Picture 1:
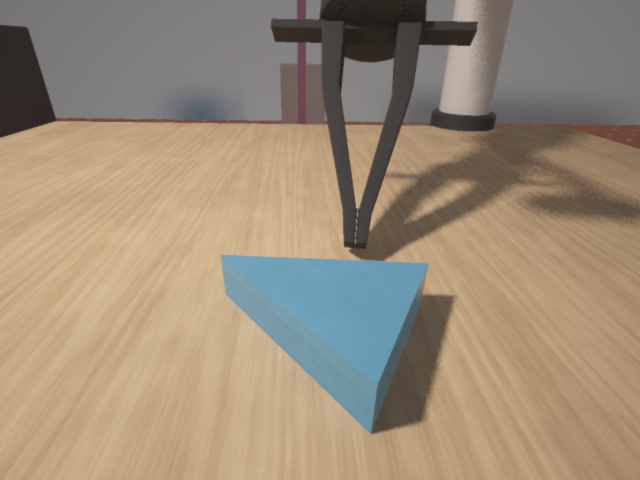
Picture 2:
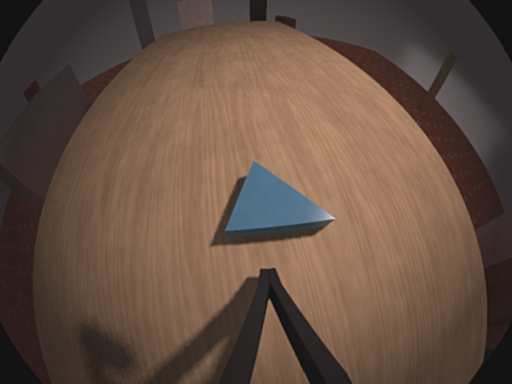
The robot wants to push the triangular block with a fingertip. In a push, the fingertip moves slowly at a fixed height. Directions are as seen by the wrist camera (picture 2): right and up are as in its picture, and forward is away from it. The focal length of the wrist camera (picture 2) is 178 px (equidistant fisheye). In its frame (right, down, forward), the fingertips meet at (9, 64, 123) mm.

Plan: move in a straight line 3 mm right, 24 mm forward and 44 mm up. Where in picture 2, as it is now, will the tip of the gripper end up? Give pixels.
(270, 216)

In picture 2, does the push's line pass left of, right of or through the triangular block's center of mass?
Through it

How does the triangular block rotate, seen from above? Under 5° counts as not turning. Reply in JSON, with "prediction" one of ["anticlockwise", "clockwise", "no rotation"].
{"prediction": "no rotation"}

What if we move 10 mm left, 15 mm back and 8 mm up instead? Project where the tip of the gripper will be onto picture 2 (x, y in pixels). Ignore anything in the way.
(254, 276)

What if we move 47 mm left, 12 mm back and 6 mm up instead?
(201, 275)
